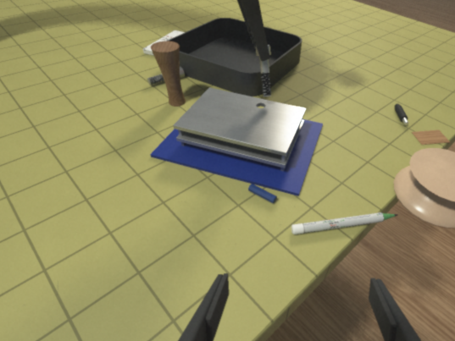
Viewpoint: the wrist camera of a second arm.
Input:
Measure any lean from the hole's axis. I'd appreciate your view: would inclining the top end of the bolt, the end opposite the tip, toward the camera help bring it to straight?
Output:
Yes
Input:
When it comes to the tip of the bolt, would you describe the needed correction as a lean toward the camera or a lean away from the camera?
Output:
Away
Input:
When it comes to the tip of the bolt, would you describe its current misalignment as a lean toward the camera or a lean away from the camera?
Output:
Toward
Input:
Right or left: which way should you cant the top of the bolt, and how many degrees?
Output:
Right, 7 degrees
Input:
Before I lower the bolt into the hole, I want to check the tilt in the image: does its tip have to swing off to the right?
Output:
No
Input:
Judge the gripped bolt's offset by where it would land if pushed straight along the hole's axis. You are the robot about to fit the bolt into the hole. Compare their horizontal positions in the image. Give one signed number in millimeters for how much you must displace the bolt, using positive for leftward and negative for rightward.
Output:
+7 mm
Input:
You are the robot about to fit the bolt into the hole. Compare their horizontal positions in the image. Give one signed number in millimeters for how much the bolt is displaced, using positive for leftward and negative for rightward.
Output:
-7 mm
